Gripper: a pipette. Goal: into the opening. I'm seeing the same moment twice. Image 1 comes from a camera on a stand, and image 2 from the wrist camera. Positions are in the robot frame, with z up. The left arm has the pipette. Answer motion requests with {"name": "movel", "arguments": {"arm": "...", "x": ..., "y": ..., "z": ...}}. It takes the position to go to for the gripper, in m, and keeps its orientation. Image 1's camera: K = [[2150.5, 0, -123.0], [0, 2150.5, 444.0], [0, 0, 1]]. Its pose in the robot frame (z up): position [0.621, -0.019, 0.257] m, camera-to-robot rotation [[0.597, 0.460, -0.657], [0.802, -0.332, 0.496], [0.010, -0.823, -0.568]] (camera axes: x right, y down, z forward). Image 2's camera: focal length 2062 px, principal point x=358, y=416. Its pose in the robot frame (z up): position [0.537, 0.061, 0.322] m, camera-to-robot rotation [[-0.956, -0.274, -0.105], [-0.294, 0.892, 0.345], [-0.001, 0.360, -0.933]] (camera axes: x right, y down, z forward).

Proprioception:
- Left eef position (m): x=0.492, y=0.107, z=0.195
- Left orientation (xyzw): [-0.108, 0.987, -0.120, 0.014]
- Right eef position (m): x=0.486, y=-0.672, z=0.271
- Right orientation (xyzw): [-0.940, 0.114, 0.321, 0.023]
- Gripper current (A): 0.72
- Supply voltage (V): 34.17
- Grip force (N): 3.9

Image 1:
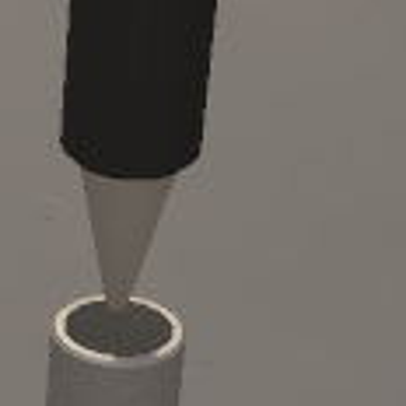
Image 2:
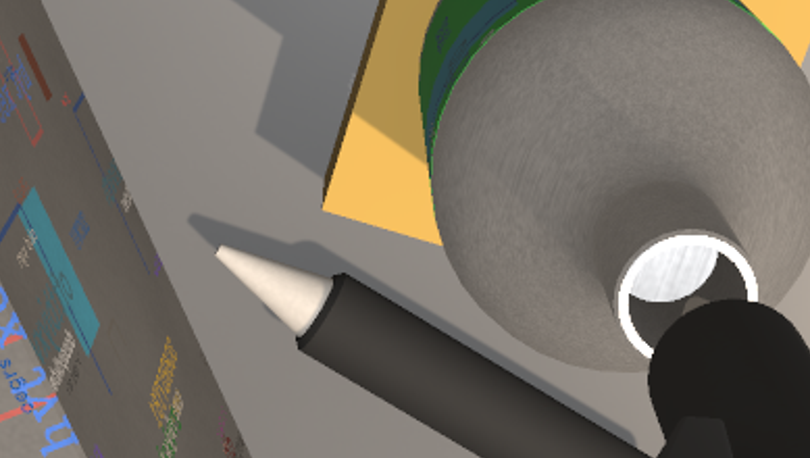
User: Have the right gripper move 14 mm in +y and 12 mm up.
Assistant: {"name": "movel", "arguments": {"arm": "right", "x": 0.486, "y": -0.658, "z": 0.283}}
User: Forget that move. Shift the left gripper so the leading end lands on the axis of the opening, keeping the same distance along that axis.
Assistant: {"name": "movel", "arguments": {"arm": "left", "x": 0.492, "y": 0.107, "z": 0.195}}
